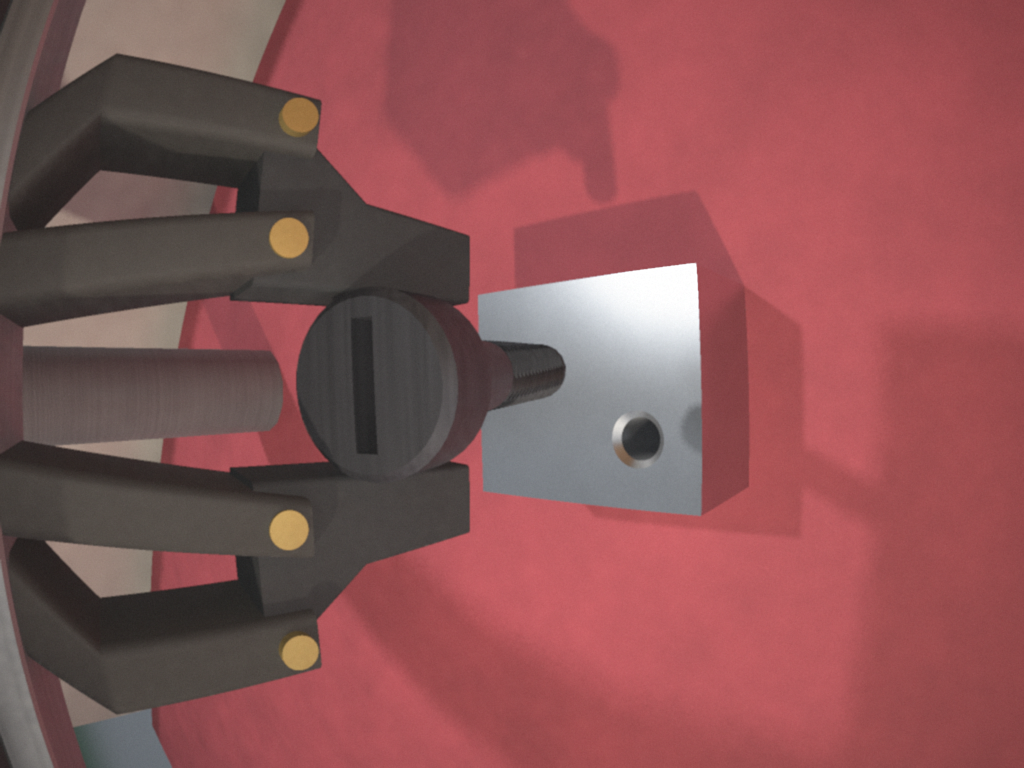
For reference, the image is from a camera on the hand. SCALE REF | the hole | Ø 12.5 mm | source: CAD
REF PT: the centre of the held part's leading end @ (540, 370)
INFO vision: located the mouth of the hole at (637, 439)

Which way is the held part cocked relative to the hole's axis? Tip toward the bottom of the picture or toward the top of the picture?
up
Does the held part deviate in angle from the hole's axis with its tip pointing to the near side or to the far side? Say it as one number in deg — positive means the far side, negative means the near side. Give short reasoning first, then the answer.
If it were straight, the held part would be seen about 37° from end-on
It's seen about 18° from end-on
Its tail end leans 37 - 18 = 19° to the near side, so its tip points to the far side
=> 19
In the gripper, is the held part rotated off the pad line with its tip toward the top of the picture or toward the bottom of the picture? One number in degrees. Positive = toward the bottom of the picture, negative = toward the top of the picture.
-3
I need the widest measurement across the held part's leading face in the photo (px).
53 px
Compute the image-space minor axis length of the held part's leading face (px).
50 px
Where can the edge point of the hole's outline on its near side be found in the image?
(657, 438)
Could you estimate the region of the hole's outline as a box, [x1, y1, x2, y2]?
[618, 417, 657, 461]
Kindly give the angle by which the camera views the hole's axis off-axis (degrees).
28°
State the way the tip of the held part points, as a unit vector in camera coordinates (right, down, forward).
[0.35, -0.05, 0.94]
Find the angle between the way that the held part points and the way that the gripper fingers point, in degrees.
31°
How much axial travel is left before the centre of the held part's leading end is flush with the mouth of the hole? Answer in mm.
44.0 mm
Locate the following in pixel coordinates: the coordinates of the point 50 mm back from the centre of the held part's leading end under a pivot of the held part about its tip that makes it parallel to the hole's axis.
(346, 371)
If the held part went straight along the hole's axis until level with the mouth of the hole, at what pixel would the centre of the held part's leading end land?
(634, 371)
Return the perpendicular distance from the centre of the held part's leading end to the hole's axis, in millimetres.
19.2 mm
